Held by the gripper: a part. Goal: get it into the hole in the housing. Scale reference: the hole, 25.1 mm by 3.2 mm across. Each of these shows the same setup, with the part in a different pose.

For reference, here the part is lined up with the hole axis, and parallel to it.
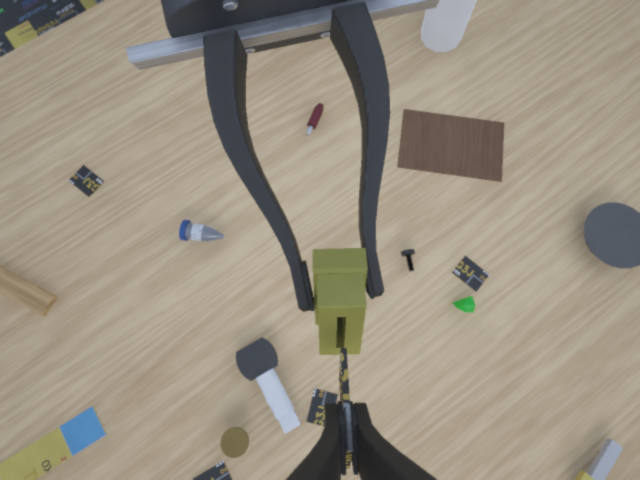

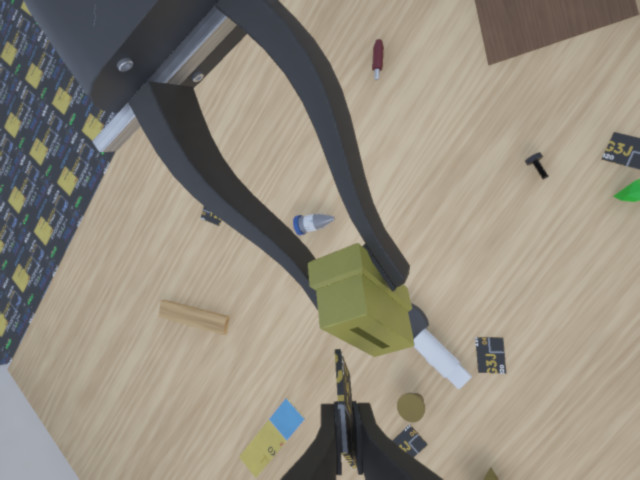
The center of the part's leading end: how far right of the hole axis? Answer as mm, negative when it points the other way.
-11

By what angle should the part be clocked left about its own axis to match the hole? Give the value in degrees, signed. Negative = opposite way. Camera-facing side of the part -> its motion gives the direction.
+21

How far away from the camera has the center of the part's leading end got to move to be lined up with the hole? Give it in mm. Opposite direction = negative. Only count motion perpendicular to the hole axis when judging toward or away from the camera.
-12

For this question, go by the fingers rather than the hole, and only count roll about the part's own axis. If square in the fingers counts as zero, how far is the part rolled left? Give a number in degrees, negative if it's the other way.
+10

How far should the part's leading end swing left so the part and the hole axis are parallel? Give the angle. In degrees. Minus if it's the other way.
+2

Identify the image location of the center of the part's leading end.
[342, 362]

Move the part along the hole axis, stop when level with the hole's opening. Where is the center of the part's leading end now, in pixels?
[341, 353]

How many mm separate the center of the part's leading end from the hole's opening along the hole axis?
3 mm
